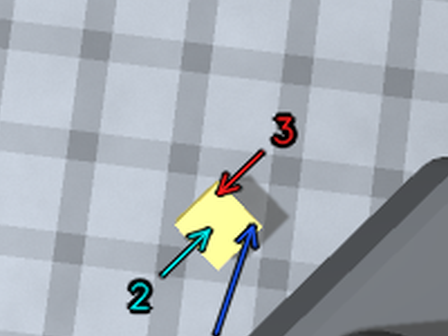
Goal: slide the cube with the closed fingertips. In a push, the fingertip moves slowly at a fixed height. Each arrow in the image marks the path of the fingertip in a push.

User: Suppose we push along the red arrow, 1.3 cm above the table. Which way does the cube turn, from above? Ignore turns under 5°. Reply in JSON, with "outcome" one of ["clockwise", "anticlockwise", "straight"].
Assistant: {"outcome": "anticlockwise"}
